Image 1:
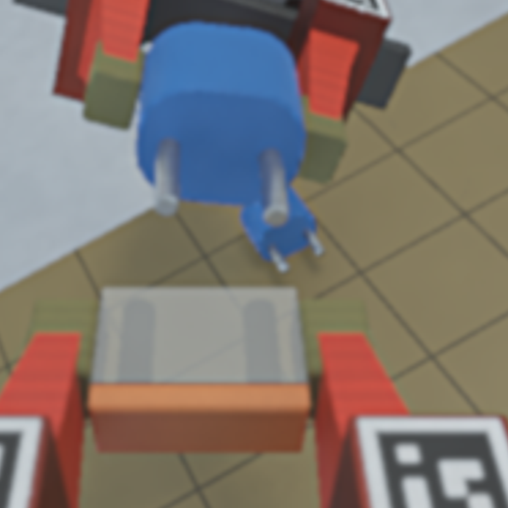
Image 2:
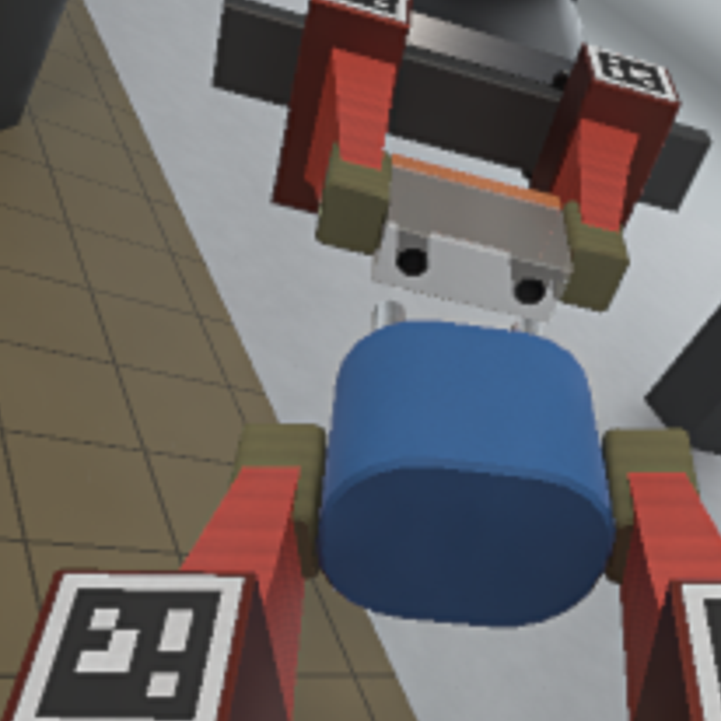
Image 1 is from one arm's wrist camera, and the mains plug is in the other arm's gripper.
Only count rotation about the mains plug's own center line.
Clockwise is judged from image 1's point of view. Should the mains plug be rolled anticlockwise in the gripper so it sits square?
no

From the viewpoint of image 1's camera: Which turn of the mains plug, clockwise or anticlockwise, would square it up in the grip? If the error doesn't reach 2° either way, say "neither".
clockwise

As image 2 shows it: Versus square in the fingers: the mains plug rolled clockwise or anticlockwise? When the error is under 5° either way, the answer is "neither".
clockwise
